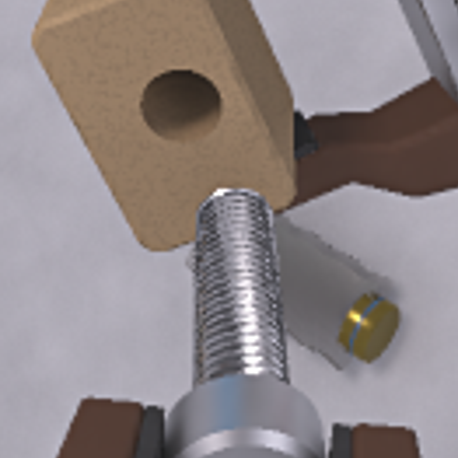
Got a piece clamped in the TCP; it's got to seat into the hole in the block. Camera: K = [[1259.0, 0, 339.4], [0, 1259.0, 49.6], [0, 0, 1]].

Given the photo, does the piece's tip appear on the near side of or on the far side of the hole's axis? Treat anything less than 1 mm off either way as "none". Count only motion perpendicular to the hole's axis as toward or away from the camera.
Far side

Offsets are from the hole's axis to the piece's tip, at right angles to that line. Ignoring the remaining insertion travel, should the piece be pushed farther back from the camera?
No.

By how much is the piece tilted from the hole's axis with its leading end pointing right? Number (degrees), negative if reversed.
-3

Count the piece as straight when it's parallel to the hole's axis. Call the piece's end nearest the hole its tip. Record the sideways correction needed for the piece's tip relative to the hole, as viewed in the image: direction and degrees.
Right, 3°
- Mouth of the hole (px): x=181, y=106
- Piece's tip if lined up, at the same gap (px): x=177, y=135
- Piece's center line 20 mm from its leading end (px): x=237, y=300
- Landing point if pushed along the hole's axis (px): x=237, y=187
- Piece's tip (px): x=235, y=219
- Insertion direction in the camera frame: [-0.04, -0.41, 0.91]
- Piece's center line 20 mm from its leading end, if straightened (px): x=230, y=299
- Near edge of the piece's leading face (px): x=239, y=186
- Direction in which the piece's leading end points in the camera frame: [-0.09, -0.42, 0.90]
